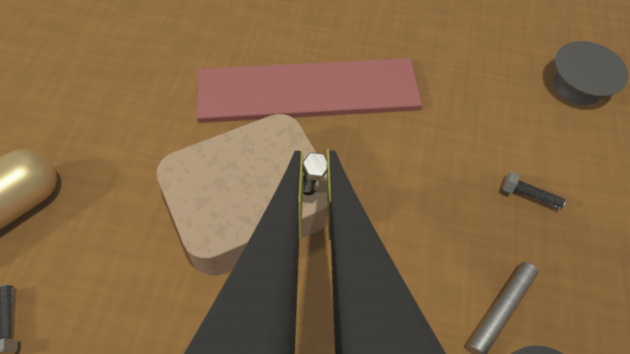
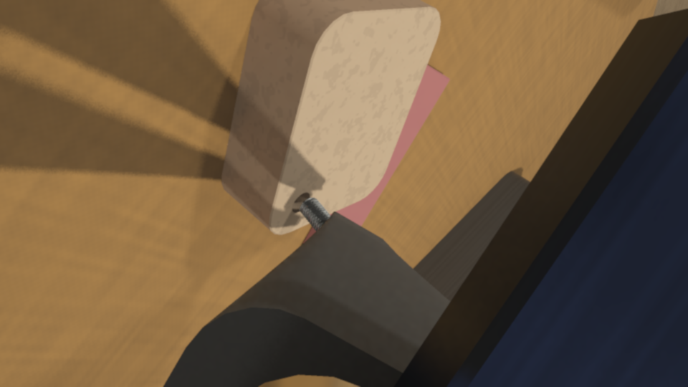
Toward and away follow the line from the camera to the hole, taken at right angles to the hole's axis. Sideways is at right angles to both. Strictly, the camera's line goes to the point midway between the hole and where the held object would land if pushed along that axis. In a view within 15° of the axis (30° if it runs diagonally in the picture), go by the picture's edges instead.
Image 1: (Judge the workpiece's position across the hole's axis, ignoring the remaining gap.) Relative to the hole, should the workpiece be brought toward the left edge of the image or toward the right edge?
It should be brought toward the right edge.
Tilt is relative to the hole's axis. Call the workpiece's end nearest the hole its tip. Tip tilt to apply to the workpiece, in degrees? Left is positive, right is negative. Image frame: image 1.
-7°
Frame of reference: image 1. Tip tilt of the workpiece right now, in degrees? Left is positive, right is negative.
+7°
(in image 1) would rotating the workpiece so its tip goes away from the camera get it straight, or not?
no
